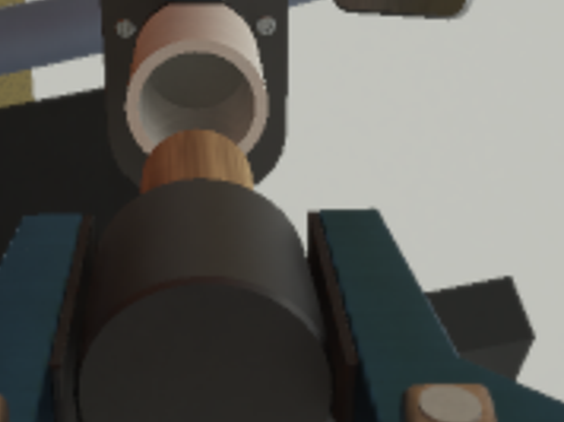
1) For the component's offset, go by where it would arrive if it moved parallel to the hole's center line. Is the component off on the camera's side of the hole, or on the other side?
the other side
